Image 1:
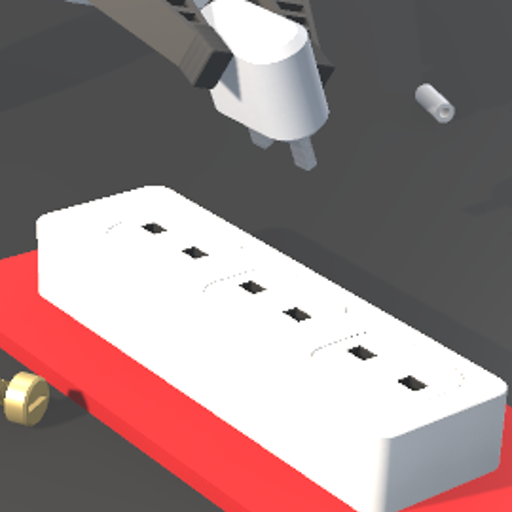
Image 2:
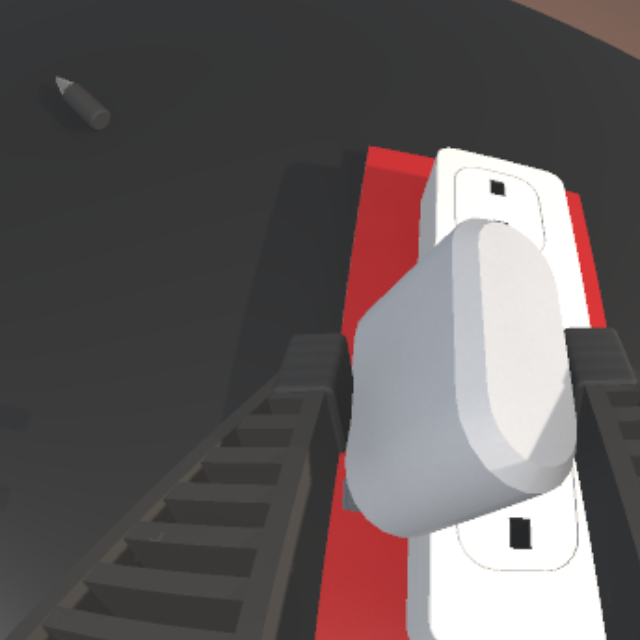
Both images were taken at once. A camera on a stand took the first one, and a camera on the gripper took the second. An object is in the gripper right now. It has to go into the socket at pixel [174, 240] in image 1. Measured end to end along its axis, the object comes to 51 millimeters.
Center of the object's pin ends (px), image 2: (353, 445)
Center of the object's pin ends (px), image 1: (284, 154)
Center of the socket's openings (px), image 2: (518, 491)
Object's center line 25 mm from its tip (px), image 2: (421, 400)

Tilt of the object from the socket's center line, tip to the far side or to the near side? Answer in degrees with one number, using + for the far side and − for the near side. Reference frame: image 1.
14

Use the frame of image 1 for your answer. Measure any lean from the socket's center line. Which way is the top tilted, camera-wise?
Toward the camera.

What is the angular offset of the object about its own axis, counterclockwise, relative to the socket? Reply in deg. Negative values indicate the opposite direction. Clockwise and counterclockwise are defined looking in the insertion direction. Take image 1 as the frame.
1
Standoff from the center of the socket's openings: 1.92 cm

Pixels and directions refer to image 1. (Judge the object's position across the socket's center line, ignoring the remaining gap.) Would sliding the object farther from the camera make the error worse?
Yes

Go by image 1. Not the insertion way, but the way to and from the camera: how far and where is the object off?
27.3 mm too far from the camera
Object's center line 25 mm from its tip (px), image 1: (266, 92)
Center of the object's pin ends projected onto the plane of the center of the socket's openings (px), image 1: (282, 208)
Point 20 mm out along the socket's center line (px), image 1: (174, 182)

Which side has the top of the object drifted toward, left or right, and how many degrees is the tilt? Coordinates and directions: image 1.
Left, 16°

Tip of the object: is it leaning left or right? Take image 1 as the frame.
Right.
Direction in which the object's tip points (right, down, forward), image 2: [-0.60, 0.39, 0.70]
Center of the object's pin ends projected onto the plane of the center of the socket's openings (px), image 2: (343, 474)
